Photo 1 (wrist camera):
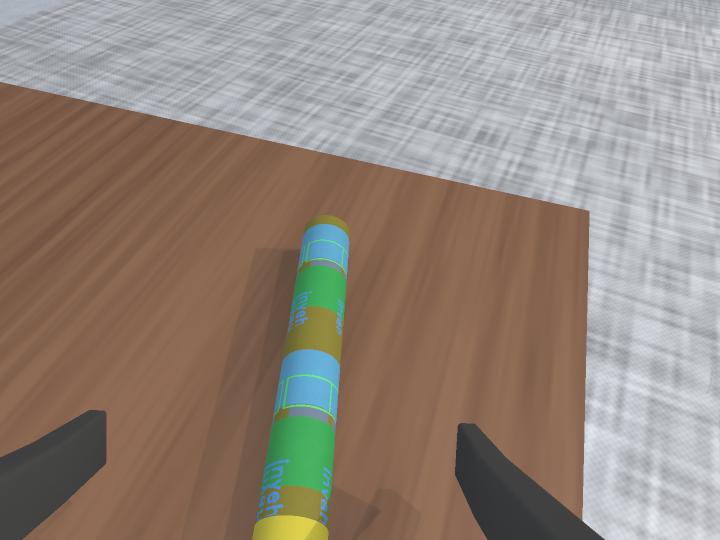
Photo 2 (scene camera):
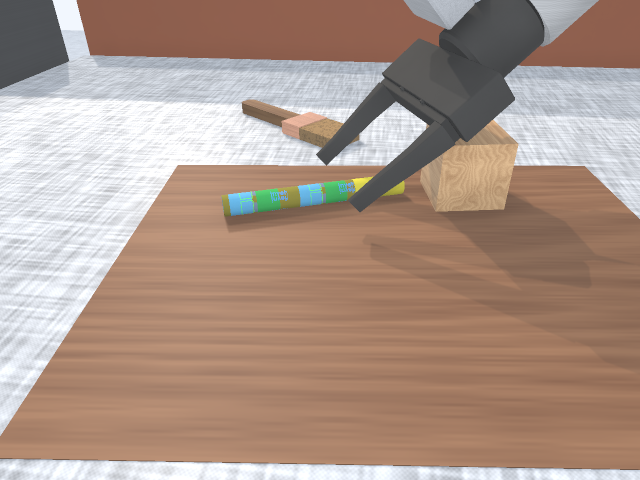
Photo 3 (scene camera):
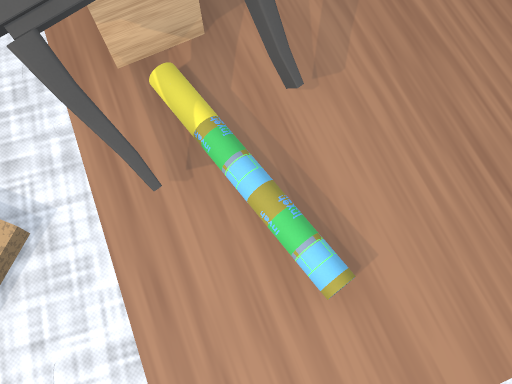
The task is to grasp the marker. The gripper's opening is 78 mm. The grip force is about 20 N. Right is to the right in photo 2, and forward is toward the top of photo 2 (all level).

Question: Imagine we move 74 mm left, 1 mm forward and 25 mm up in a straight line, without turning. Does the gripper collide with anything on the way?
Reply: No.
